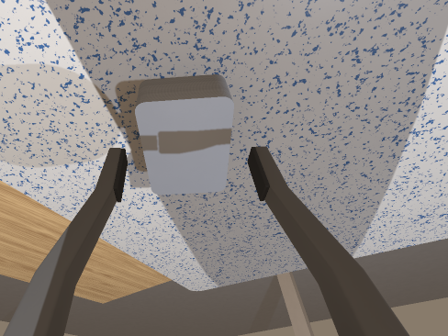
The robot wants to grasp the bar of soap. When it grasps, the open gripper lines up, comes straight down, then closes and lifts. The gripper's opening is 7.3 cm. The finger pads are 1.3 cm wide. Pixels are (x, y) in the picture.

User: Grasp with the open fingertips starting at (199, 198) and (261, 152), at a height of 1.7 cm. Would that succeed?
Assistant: No
